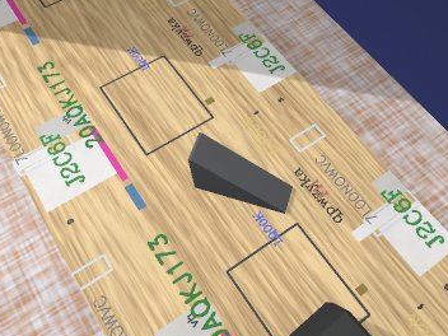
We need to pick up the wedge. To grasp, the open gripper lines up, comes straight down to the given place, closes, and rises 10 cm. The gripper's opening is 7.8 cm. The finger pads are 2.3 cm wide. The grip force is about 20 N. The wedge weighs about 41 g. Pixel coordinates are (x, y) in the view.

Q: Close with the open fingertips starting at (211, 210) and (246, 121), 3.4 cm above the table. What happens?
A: It's held firmly, and lifts cleanly.
